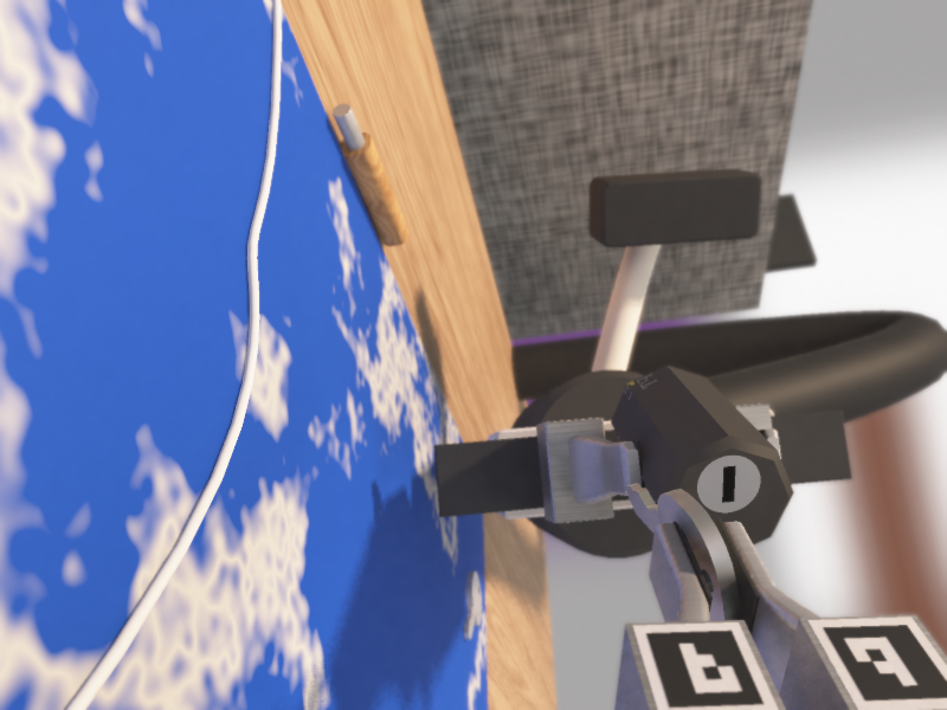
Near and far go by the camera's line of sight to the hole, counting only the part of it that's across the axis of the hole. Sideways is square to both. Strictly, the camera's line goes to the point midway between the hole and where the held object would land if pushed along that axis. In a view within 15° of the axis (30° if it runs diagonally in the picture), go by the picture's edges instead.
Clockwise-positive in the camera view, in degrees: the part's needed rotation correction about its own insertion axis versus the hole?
10°
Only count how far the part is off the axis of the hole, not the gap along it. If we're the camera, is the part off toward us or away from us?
toward us
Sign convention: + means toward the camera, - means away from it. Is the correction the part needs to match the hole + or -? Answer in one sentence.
The correction is -.
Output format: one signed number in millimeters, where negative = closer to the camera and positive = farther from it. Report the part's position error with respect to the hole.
-12
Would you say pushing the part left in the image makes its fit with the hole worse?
Yes
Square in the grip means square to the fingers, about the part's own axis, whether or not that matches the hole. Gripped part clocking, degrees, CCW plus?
+14°
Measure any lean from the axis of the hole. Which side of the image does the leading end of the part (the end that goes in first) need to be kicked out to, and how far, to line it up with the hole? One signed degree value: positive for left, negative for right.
-9°
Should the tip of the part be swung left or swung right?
It should be swung right.
